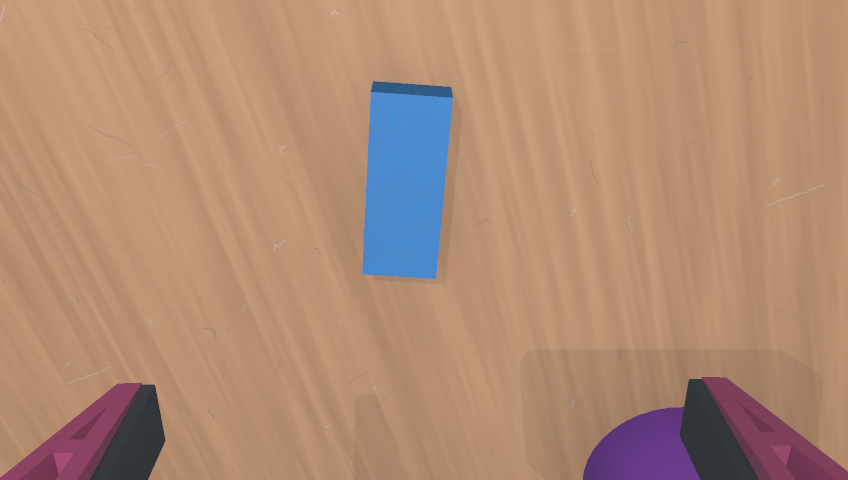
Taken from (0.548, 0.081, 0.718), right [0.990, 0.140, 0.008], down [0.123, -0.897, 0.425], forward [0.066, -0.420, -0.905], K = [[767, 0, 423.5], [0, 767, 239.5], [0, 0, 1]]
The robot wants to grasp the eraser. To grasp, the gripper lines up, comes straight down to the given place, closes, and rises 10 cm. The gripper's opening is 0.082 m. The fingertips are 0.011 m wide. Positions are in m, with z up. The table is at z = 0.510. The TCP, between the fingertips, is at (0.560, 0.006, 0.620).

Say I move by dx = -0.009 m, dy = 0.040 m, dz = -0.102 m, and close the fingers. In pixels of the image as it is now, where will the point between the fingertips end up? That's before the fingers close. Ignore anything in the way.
(405, 29)

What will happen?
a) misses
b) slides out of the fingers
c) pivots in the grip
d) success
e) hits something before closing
a
